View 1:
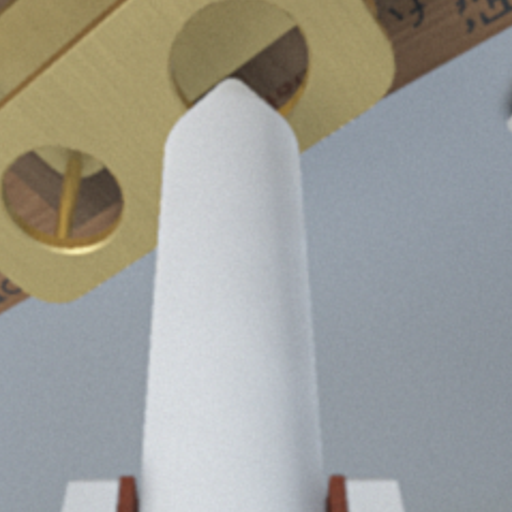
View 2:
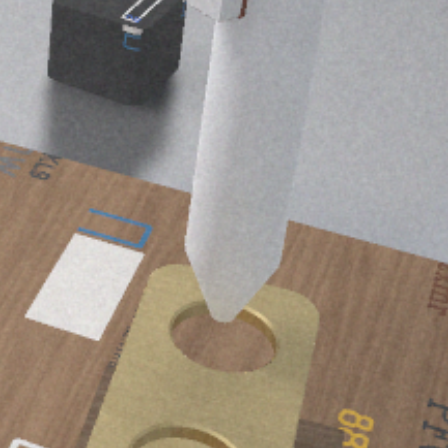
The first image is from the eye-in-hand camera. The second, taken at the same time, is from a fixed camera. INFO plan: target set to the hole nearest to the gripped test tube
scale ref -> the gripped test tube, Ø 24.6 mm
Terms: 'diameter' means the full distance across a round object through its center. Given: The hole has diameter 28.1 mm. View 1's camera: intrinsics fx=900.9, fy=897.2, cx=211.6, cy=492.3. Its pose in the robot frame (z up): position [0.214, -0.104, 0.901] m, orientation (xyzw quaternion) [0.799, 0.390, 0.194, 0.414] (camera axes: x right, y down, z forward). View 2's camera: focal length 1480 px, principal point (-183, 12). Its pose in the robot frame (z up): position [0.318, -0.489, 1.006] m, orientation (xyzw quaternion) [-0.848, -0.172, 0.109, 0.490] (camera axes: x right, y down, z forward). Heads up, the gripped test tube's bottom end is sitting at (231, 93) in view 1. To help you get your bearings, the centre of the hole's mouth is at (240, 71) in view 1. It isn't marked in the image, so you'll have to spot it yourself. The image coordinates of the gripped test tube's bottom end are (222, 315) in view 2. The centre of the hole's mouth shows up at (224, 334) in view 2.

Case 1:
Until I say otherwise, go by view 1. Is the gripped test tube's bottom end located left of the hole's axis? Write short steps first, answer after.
Tip at (231, 93), hole at (240, 71)
Gap along the axis ≈ 8.0 mm
Pushed straight in, it lands at (231, 71)
Its miss has a component of 9.1 px left
Scale that way ≈ 4.95 px/mm
Offset = 9.1 / 4.95 = 1.8 mm
Final answer: yes
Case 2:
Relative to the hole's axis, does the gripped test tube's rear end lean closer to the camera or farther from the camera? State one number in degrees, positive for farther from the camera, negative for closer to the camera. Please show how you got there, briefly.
If it were straight, the gripped test tube would be seen about 30° from end-on
It's seen about 30° from end-on
Its rear end leans 30 - 30 = 0°
Final answer: 0
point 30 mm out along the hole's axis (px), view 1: (241, 160)
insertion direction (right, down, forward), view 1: [0.01, -0.81, 0.58]
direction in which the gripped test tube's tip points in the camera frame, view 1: [0.01, -0.81, 0.58]
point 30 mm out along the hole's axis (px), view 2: (237, 249)
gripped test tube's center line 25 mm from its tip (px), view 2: (233, 242)
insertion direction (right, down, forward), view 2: [0.02, 0.87, 0.50]
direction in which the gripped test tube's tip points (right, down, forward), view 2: [0.02, 0.87, 0.50]
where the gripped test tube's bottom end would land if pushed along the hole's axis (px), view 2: (218, 337)
